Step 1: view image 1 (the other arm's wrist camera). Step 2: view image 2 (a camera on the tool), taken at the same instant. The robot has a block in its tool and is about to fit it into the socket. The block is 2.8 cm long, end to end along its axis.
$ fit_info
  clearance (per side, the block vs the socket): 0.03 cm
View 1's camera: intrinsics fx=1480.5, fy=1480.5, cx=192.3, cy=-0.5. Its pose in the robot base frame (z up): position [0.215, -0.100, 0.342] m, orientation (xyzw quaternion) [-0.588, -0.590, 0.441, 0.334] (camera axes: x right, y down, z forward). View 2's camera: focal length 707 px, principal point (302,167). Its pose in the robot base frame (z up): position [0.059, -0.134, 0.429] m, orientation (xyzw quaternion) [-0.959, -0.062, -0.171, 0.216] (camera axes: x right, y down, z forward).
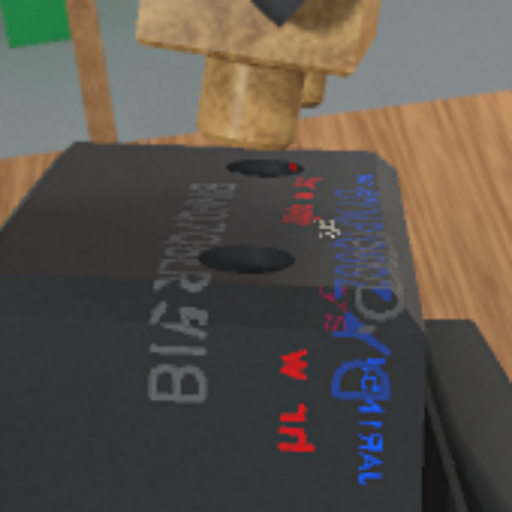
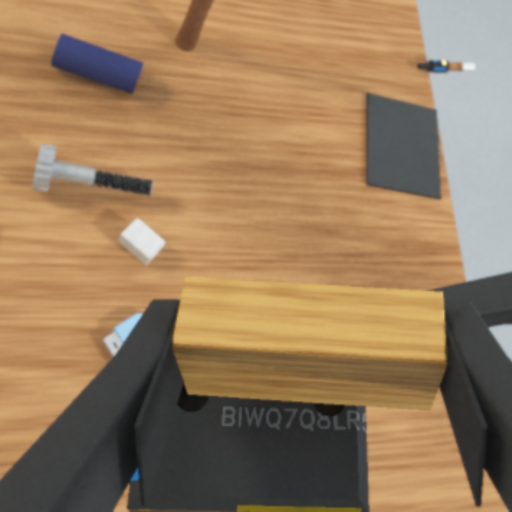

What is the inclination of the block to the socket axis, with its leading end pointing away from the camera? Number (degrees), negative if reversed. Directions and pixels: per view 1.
-4.6
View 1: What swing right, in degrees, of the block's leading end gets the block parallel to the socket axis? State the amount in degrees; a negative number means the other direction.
7.4
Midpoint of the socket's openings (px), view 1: (256,208)
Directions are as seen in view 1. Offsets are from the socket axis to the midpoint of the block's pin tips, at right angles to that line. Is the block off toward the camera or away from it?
toward
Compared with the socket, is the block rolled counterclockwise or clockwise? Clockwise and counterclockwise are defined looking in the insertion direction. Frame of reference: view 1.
Clockwise
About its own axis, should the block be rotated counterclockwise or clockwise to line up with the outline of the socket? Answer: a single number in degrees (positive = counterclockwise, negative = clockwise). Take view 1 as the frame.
3.7
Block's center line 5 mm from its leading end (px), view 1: (275,56)
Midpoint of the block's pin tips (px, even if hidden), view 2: (310,381)
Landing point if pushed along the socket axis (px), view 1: (264,241)
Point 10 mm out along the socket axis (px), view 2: (262,384)
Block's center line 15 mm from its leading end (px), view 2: (310,350)
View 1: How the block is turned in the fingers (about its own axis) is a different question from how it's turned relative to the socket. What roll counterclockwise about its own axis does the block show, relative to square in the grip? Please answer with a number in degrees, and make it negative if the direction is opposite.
-3.9
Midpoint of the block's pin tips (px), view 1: (266,119)
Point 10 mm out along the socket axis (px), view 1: (258,92)
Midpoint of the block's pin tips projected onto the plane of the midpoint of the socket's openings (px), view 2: (306,393)
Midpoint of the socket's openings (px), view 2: (261,396)
